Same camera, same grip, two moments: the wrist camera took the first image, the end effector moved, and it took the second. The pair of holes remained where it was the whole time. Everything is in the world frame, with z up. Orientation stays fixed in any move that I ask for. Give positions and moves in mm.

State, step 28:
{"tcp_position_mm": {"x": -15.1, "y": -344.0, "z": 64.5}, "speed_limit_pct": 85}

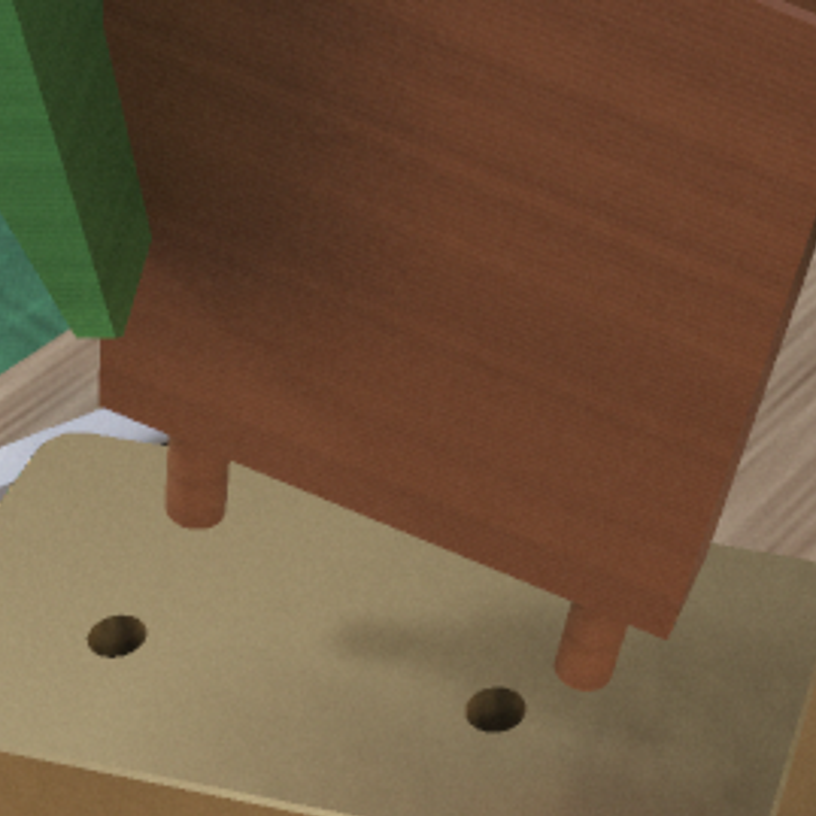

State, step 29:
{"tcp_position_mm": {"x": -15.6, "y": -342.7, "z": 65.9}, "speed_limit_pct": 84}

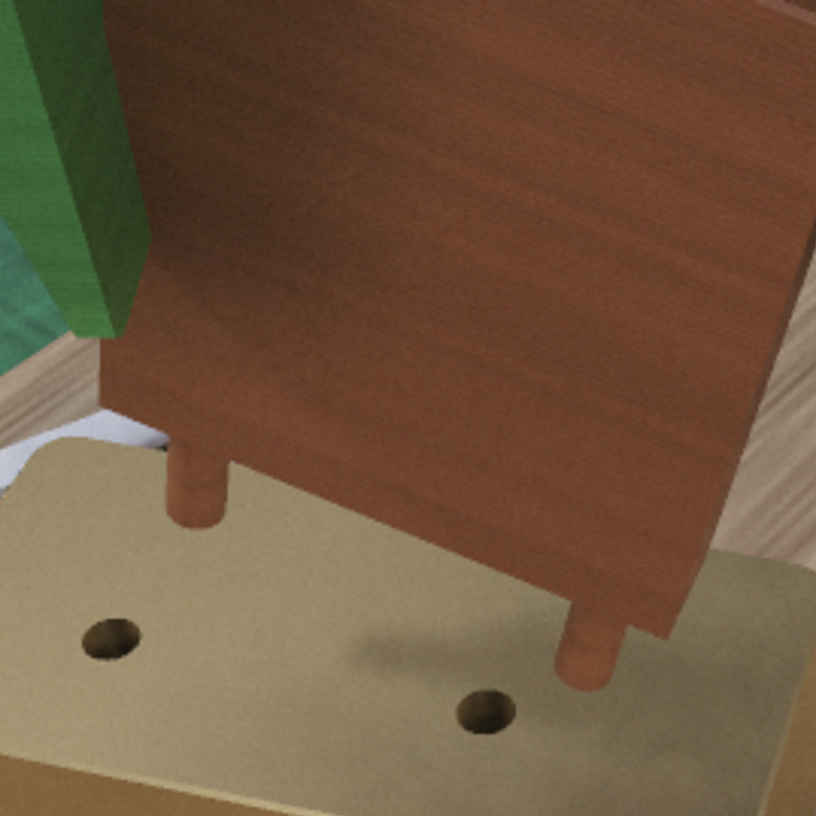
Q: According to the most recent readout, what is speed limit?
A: 84%
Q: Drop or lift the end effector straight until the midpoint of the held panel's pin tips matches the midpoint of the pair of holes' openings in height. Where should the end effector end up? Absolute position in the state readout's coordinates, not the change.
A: {"x": -15.6, "y": -342.7, "z": 55.2}
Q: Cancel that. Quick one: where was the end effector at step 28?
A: {"x": -15.1, "y": -344.0, "z": 64.5}
